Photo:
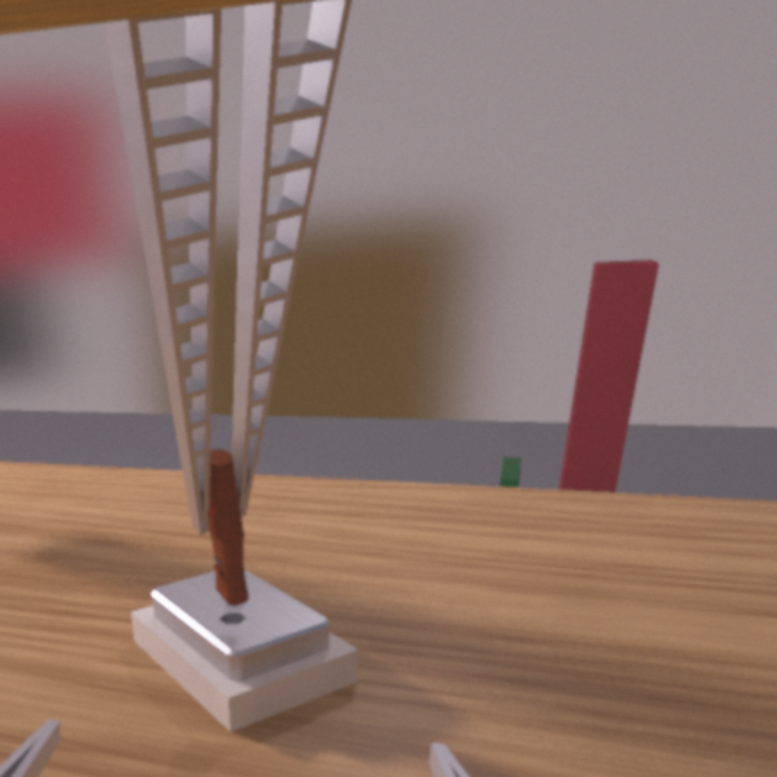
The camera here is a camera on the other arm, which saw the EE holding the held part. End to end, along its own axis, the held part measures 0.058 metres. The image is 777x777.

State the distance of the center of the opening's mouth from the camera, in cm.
25.9 cm
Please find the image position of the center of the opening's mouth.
(232, 618)
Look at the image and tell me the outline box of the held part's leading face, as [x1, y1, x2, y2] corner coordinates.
[222, 596, 244, 611]
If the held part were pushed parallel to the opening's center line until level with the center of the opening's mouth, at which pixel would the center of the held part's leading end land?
(234, 626)
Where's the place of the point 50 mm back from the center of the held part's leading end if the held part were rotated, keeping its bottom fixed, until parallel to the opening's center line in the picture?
(225, 457)
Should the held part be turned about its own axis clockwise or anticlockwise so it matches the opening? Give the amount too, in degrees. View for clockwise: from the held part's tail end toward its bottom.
Unclear from this view: somewhere between 23.0° clockwise and 10.0° anticlockwise. A closer look or another angle would help.
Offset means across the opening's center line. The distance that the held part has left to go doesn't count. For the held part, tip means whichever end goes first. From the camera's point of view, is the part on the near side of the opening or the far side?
The near side.
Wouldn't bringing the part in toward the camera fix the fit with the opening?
No
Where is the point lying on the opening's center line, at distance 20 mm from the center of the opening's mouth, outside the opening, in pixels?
(229, 565)
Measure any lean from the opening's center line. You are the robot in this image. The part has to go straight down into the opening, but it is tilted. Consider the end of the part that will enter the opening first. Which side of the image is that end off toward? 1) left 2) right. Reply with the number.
2
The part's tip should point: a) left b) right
a
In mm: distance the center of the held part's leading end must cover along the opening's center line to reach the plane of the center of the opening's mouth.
8 mm
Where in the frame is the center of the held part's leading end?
(233, 604)
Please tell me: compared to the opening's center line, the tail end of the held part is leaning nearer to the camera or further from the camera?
nearer
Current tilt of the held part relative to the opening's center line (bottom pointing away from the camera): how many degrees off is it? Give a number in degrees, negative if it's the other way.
+17.7
